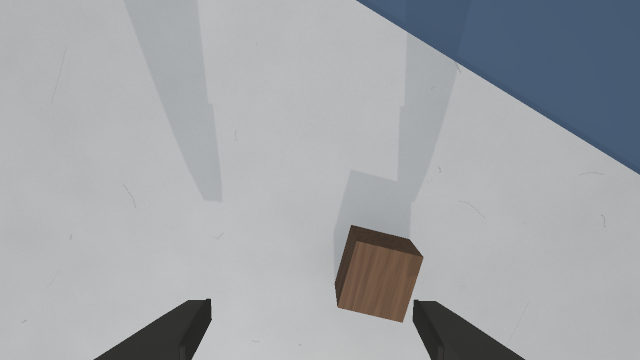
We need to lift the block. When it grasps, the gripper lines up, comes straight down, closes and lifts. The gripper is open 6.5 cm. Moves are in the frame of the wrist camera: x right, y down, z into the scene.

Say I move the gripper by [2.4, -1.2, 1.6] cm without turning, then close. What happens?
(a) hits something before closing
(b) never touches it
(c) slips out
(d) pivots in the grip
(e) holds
e

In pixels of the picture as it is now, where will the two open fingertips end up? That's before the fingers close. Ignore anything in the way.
[290, 261] and [467, 262]

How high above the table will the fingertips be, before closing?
1.1 cm

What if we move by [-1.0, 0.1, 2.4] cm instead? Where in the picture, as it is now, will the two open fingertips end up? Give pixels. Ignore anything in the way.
[204, 289] and [372, 290]

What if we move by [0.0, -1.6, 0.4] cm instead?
[215, 256] and [409, 258]
